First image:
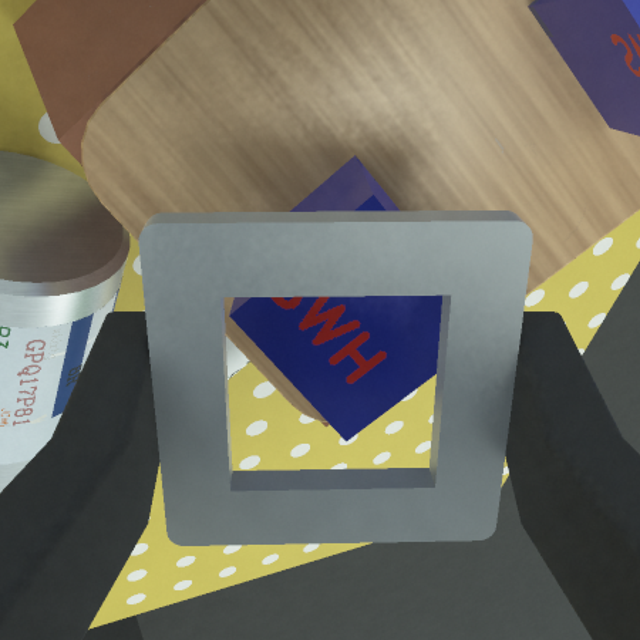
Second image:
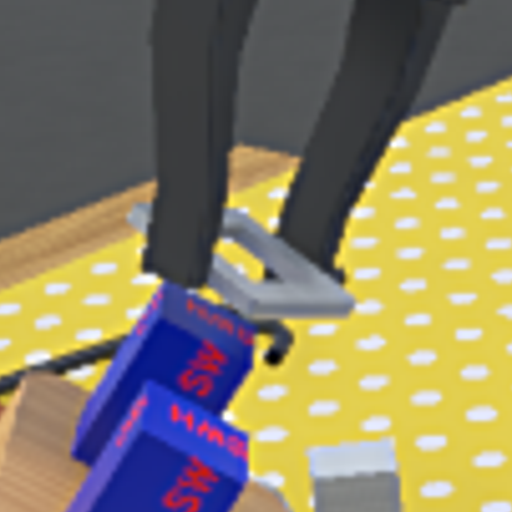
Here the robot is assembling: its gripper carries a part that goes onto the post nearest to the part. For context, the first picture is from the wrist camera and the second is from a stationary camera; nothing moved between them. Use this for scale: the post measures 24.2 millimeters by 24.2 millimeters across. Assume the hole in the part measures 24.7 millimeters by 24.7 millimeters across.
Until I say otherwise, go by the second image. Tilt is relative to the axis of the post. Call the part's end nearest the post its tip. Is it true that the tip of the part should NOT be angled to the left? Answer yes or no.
no
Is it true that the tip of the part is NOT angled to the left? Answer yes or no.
yes
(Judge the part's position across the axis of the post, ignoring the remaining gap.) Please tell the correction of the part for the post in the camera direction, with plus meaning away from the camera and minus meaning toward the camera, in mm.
-4.7 mm
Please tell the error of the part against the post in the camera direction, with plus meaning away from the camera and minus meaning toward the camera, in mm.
+4.7 mm
